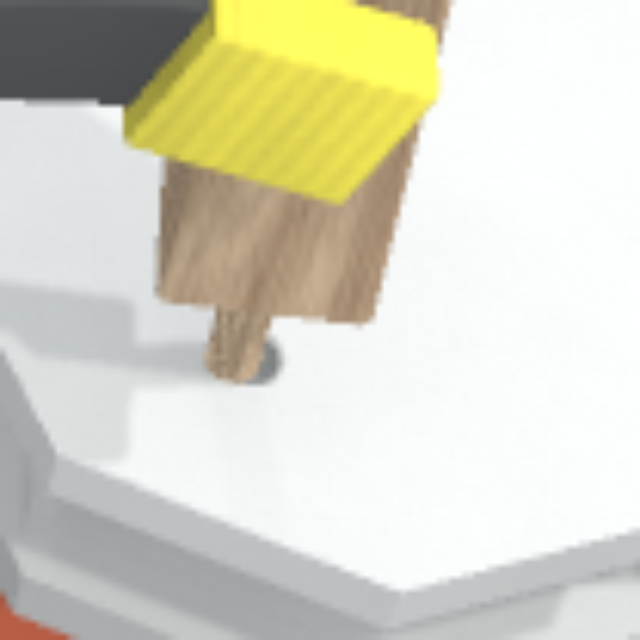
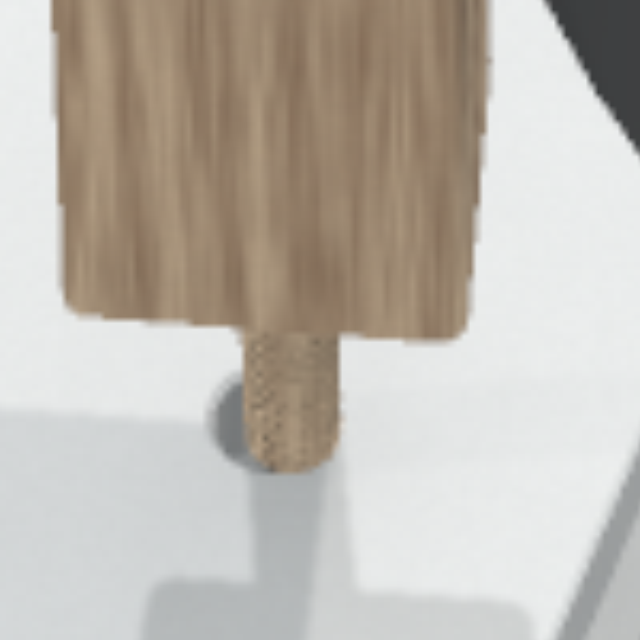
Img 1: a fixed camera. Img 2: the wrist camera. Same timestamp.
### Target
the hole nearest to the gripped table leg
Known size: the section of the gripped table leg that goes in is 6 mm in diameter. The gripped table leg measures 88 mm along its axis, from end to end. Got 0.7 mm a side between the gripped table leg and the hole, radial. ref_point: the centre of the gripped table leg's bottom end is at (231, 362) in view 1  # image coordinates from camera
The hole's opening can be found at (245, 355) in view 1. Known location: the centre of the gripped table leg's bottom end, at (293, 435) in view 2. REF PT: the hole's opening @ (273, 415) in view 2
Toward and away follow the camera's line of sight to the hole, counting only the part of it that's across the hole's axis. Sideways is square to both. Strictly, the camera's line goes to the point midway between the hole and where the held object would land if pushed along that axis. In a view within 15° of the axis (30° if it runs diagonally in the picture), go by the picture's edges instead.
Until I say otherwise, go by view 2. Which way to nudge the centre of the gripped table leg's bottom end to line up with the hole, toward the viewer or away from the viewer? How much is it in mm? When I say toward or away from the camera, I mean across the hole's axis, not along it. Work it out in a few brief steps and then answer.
View 2: lower end at (293, 435), hole at (273, 415)
View 1: lower end at (231, 362), hole at (245, 355)
Let g be the gap along the axis, d the offset away from view 2's camera, and s the offset to the right in view 2
s ≈ 1.2 mm
In view 2 it looks -1.2 mm out along the axis: 0.63 g + 0.78 d = -1.2
In view 1 it looks -1.2 mm across the axis (right is positive): 0.94 d + 0.35 s = -1.2
Solving: g = 0.2 mm, d = -1.7 mm
=> away, 1.7 mm
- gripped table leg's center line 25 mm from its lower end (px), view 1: (269, 223)
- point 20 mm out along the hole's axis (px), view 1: (281, 244)
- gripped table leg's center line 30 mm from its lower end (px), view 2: (283, 95)
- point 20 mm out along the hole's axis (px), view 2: (264, 190)
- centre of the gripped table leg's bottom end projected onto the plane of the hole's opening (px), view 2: (293, 437)
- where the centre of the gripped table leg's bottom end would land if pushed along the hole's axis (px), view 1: (230, 364)
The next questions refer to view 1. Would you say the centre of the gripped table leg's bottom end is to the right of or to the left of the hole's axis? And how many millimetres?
left, 1.2 mm
